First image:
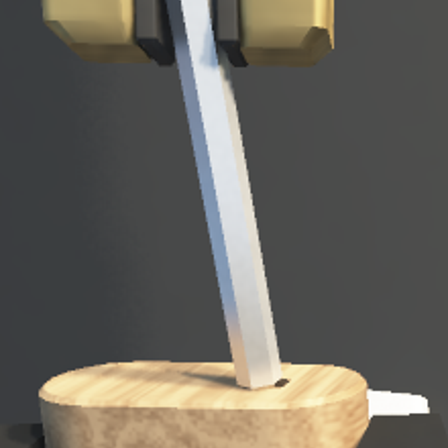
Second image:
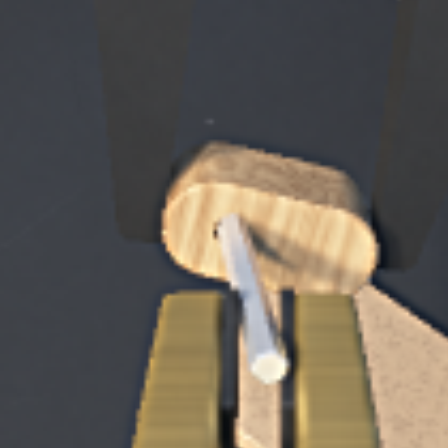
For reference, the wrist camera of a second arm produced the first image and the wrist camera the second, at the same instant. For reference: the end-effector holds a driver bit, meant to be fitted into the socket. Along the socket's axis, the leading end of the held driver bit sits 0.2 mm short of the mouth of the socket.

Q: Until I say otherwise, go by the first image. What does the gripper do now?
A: Swing the driver bit's tail end 5° right and 3° away from the camera, pivoting on its tip. Roll it 2° counterclockwise, as seen from its tail end. Move the driver bit 1 mm away from the camera. Then guide it straight in.
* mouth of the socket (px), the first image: (265, 383)
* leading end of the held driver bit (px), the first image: (260, 383)
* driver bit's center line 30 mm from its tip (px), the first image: (194, 15)
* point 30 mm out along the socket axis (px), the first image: (232, 16)
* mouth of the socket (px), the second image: (229, 231)
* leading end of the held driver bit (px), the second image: (231, 226)
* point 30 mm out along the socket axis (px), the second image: (233, 340)
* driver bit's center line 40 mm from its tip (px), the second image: (266, 355)
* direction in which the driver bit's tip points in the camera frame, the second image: [-0.11, -0.23, 0.97]
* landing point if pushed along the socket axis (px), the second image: (231, 225)
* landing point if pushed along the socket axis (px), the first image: (260, 386)
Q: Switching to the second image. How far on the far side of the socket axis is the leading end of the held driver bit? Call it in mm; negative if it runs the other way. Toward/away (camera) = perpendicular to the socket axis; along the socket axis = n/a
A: -1
